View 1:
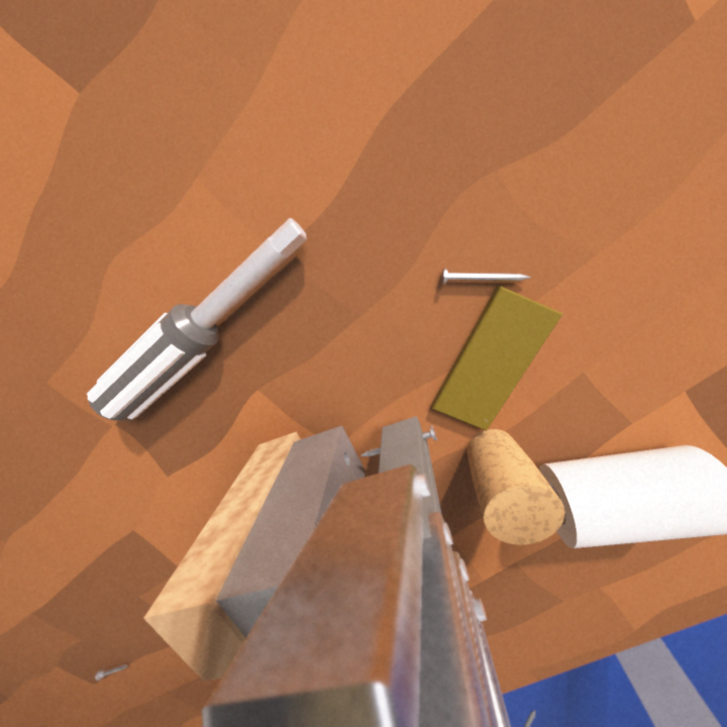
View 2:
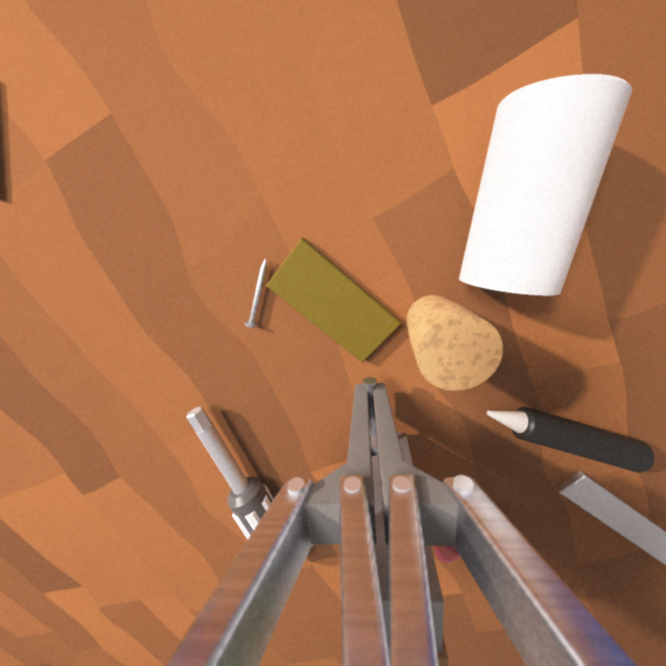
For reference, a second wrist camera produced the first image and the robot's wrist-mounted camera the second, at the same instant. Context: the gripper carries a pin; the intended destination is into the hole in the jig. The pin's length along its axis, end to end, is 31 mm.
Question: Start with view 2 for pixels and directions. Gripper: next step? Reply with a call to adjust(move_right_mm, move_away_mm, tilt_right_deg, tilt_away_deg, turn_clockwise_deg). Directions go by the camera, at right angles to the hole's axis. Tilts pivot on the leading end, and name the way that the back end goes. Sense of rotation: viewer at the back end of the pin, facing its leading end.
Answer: adjust(-0.6, -0.1, 0, 0, 0)
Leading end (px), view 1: [361, 455]
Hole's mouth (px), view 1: [346, 458]
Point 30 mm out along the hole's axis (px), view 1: [416, 437]
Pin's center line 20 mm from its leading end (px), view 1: [407, 441]
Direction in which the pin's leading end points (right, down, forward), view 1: [-0.91, 0.35, 0.21]
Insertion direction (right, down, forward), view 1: [-0.91, 0.35, 0.21]
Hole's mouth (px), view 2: [373, 451]
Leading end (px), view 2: [373, 440]
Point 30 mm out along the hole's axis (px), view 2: [369, 395]
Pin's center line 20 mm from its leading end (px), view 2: [371, 403]
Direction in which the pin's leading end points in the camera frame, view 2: [0.11, 0.93, 0.34]
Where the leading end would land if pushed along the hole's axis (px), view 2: [374, 451]
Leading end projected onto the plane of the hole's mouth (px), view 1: [347, 459]
